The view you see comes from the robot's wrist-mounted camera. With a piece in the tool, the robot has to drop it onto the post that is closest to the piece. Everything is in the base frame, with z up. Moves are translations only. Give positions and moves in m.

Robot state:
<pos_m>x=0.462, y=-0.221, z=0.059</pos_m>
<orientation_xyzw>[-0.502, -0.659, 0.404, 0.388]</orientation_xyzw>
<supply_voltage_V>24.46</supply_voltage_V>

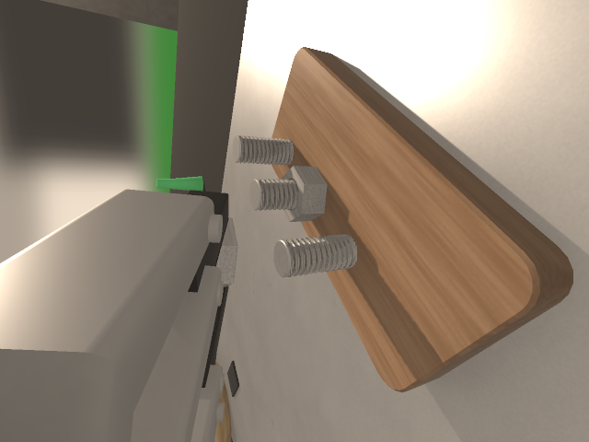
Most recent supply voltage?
24.46 V

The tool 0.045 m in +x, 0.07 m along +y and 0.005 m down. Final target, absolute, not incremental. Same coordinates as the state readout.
x=0.507, y=-0.151, z=0.054
